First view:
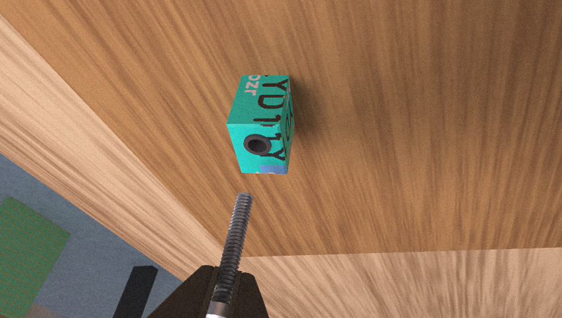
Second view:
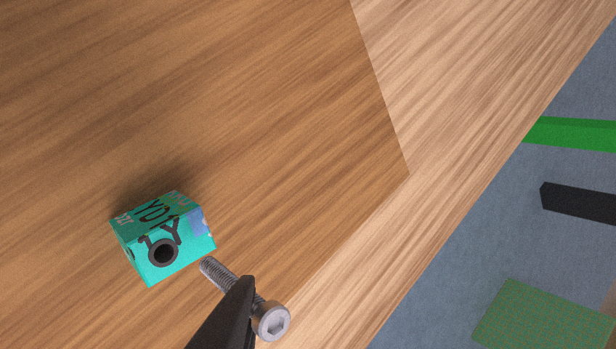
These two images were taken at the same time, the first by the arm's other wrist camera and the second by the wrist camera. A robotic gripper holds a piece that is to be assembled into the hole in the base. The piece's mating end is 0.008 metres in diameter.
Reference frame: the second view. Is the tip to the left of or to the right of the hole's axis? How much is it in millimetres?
Right, 11.4 mm
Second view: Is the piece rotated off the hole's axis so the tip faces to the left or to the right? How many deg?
0°
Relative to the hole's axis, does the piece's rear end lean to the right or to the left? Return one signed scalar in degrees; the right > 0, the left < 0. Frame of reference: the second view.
0
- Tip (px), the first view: x=245, y=196
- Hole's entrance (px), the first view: x=257, y=145
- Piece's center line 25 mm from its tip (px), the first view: x=233, y=246
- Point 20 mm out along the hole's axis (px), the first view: x=249, y=179
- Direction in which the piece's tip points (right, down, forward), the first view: [0.13, -0.76, 0.64]
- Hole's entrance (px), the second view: x=164, y=253
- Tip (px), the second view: x=207, y=264
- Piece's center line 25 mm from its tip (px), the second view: x=233, y=287
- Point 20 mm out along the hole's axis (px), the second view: x=179, y=269
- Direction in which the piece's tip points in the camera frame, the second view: [-0.61, -0.18, 0.77]
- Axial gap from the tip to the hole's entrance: 21.6 mm
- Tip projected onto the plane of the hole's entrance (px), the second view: x=188, y=247
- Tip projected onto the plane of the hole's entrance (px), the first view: x=253, y=160
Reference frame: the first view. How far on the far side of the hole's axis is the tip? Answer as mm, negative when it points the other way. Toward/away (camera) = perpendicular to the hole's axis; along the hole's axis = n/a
11.4
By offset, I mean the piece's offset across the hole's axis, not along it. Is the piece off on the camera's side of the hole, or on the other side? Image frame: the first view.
the other side
